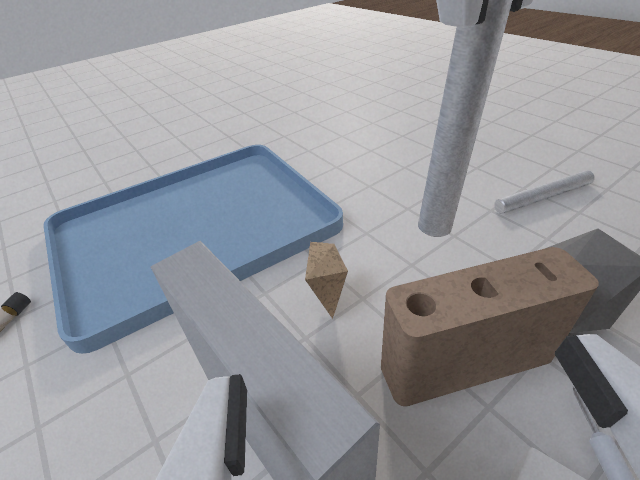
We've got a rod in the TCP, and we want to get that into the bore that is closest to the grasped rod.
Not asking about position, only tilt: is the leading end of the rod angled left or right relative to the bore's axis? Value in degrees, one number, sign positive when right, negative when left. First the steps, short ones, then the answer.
Leading end at (434, 228)
50 mm back along its center line: (475, 48)
If it were straight, that would be at (463, 52)
The difference has a component of 11.3 px right
At about 4.75 px/mm, that's 11.3 / 4.75 = 2.4 mm
Its top leans asin(2.4 / 50) = 3° that way, so its leading end points left
Final answer: -3

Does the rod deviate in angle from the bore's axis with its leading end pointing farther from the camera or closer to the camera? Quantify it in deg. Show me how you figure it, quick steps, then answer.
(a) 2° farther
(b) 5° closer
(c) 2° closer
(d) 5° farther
Leading end at (434, 228)
50 mm back along its center line: (475, 48)
If it were straight, that would be at (463, 52)
The difference has a component of 6.2 px farther from the camera
At about 1.35 px/mm, that's 6.2 / 1.35 = 4.6 mm
Its top leans asin(4.6 / 50) = 5° that way, so its leading end points closer to the camera
Final answer: b
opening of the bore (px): (421, 304)
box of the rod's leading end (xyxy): [419, 220, 448, 237]
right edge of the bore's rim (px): (436, 306)
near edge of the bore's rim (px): (419, 315)
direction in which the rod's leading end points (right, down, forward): [-0.01, 0.80, 0.61]
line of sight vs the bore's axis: 40°
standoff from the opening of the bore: 35.9 mm
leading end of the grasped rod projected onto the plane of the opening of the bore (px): (421, 303)
